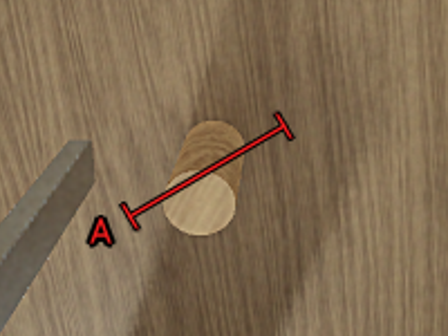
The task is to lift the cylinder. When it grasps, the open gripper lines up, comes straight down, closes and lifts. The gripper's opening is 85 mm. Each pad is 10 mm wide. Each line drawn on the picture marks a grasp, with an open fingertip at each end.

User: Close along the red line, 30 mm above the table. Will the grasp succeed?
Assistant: Yes.
